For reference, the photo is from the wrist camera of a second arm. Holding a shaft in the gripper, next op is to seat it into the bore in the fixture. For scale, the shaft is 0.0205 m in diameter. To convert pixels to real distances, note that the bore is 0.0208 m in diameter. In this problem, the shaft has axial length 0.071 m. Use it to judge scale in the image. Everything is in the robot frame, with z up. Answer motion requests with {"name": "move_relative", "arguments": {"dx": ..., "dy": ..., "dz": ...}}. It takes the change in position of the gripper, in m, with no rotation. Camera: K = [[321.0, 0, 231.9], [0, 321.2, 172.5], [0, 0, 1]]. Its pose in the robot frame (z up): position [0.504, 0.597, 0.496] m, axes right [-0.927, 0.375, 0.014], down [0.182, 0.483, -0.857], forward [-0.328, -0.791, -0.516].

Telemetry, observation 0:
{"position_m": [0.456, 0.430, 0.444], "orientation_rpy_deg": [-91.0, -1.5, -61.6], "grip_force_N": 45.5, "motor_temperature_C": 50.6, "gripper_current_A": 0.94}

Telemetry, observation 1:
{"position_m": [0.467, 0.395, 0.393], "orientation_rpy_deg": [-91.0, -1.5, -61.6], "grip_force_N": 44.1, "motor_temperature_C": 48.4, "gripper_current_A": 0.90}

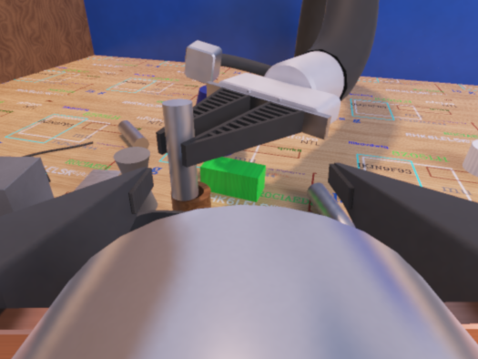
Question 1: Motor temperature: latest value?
48.4 C
